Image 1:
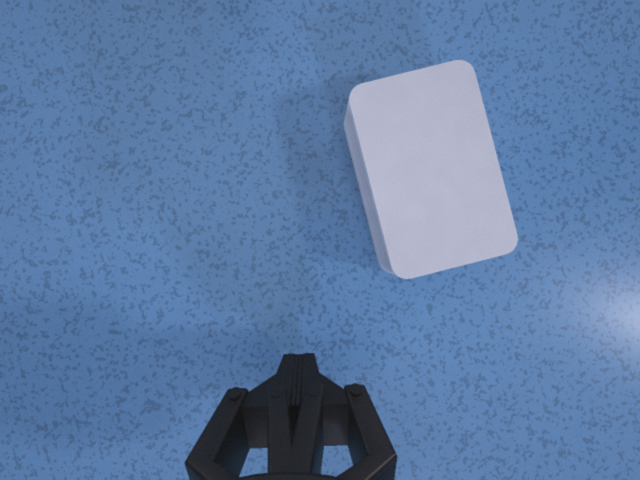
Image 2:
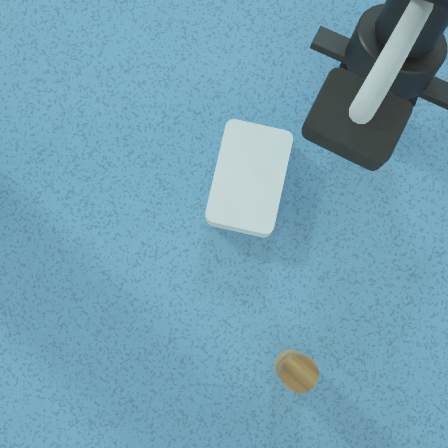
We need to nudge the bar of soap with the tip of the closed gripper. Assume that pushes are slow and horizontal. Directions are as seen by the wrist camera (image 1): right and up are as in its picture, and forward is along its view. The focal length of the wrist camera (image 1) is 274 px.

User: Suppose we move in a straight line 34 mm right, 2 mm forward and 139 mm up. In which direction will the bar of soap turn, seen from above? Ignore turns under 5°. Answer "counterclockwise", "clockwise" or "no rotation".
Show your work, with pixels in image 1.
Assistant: The push goes from (300, 372) to (374, 64).
In image 1, it goes mostly up.
The center of mass is at (422, 176).
The push's line passes left of the center of mass.
Pushing up, left of the center of mass, turns it clockwise.
Answer: clockwise

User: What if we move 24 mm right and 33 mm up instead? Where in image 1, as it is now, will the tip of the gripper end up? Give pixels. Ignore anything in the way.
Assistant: (354, 299)

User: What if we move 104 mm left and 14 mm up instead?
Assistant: (66, 340)
